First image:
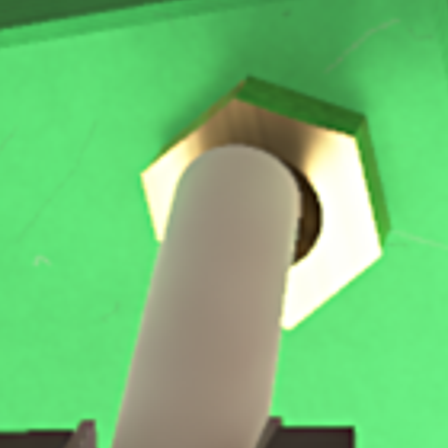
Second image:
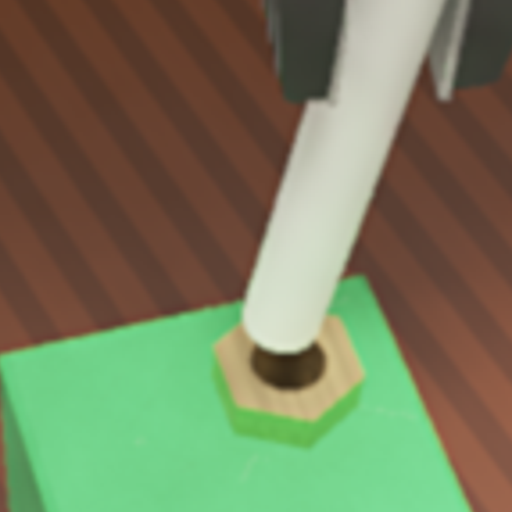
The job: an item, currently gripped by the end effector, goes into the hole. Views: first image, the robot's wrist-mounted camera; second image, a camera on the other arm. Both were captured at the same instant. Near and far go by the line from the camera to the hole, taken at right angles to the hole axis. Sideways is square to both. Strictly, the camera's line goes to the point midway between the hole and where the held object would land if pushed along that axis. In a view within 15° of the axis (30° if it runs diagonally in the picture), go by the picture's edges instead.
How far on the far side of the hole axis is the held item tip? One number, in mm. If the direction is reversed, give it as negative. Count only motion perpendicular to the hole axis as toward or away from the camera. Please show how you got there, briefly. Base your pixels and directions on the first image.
The first image: leading end at (235, 202), hole at (261, 214)
The second image: leading end at (281, 318), hole at (288, 360)
Let g be the gap along the axis, d the offset away from the first image's camera, and s the offset to the right in the first image
s ≈ -1.9 mm
In the first image it looks 0.1 mm out along the axis: 0.39 g + 0.92 d + 0.01 s = 0.1
In the second image it looks 4.4 mm out along the axis: 0.64 g - 0.74 d - 0.21 s = 4.4
Solving: g = 4.3 mm, d = -1.7 mm
Answer: -1.7

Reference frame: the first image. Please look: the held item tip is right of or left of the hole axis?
Left

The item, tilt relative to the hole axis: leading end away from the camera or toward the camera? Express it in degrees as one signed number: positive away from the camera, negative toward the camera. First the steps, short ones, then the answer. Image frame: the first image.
If it were straight, the item would be seen about 23° from end-on
It's seen about 26° from end-on
Its tail end leans 26 - 23 = 3° away from the camera, so its leading end points toward the camera
Answer: -3

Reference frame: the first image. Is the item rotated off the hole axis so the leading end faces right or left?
Left
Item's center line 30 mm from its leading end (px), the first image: (191, 433)
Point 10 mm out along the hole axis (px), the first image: (232, 268)
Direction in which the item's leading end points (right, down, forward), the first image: [-0.12, -0.35, 0.93]
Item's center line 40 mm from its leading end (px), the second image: (373, 55)
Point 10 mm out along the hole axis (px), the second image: (296, 299)
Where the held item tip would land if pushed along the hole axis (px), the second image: (278, 344)
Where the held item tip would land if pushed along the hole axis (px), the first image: (248, 181)
